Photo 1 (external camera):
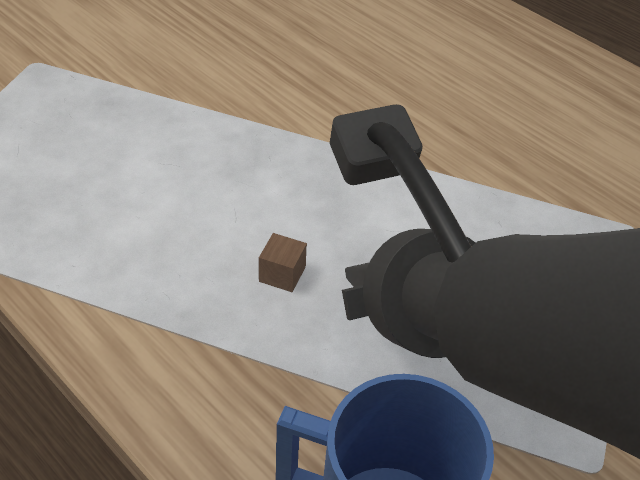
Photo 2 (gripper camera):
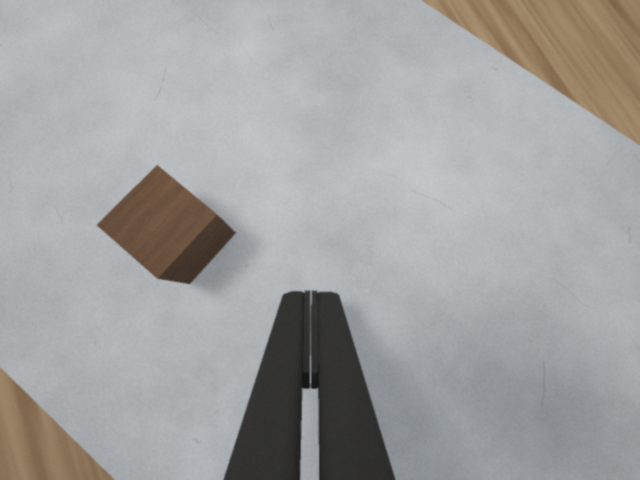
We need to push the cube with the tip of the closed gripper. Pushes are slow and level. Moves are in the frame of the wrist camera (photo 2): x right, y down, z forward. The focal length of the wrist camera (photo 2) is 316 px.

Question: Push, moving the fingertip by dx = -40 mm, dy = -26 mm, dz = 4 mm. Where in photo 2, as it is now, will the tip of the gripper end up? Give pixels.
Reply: [197, 222]

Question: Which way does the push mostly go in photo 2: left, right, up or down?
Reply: left

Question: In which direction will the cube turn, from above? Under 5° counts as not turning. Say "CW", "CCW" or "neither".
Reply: CCW
